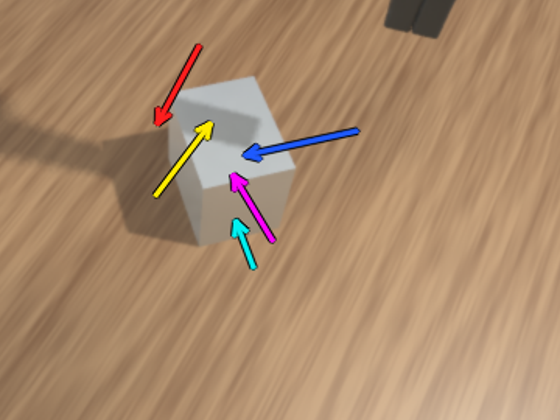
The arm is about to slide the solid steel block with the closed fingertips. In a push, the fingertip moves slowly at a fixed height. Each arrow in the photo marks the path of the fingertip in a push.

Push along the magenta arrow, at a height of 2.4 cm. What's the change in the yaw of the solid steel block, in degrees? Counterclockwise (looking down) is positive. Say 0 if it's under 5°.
0
